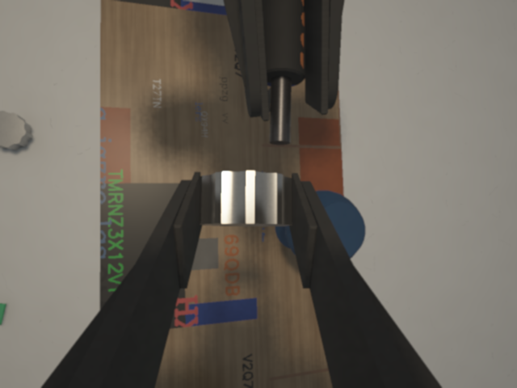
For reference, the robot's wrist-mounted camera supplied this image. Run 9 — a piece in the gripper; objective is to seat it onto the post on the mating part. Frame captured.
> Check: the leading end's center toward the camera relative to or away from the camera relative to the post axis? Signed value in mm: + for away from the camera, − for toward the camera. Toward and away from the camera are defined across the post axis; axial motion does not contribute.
7.7
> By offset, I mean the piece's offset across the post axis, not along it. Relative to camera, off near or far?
Far
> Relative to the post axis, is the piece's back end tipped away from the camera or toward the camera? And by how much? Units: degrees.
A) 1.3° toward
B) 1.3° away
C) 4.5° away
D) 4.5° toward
D
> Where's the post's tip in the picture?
(279, 142)
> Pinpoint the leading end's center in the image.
(246, 179)
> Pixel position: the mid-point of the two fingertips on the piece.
(246, 197)
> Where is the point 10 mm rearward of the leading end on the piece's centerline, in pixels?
(245, 210)
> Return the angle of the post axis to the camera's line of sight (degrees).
78.3°
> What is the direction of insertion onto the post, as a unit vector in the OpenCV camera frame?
[0.03, -1.00, 0.05]
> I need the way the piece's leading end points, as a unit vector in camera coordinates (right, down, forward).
[0.01, -0.99, 0.13]
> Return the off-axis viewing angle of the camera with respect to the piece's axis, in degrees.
80.3°
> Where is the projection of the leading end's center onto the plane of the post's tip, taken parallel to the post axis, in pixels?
(247, 146)
